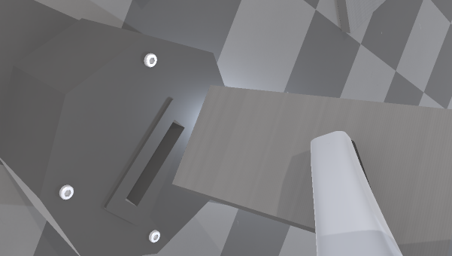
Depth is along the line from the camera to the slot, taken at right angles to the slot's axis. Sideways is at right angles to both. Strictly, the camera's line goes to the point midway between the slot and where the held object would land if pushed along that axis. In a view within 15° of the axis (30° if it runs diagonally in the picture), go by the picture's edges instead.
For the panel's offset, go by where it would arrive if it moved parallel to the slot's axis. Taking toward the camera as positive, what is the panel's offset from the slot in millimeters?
11.4 mm
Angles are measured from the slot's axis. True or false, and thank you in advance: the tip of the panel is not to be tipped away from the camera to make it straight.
False
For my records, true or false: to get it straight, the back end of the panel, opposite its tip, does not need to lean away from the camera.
True
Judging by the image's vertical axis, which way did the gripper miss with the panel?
Up
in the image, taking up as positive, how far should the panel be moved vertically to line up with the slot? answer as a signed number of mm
-12.1 mm
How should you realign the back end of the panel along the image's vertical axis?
Tilt it down
